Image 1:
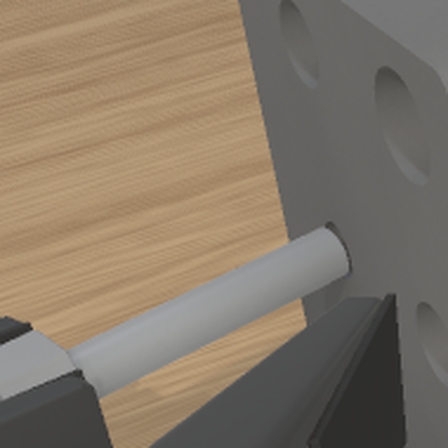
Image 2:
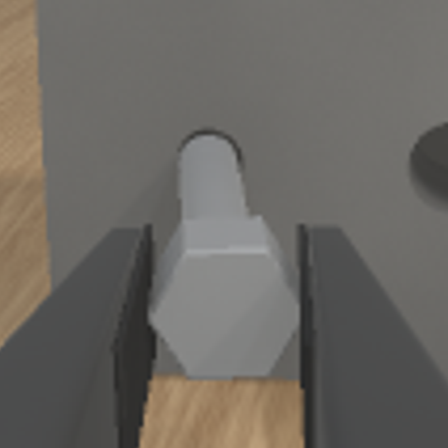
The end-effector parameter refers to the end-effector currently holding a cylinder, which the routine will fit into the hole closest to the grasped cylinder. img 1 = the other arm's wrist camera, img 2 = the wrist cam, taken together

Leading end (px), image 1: (332, 251)
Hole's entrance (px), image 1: (338, 250)
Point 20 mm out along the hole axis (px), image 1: (228, 286)
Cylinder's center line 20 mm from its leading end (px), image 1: (234, 300)
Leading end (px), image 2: (207, 163)
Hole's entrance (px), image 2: (209, 162)
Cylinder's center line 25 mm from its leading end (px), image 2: (214, 214)
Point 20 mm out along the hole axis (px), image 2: (186, 197)
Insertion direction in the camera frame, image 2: [0.09, -0.36, 0.93]
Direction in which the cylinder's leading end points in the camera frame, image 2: [-0.11, -0.38, 0.92]
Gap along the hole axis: 1.1 mm
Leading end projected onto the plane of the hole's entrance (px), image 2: (208, 161)
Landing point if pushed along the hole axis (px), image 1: (338, 249)
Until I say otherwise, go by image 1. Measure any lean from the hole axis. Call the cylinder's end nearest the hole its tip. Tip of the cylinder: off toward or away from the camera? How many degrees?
Away, 9°
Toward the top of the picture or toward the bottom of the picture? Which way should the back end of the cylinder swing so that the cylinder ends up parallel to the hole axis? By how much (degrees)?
Up, 7 degrees
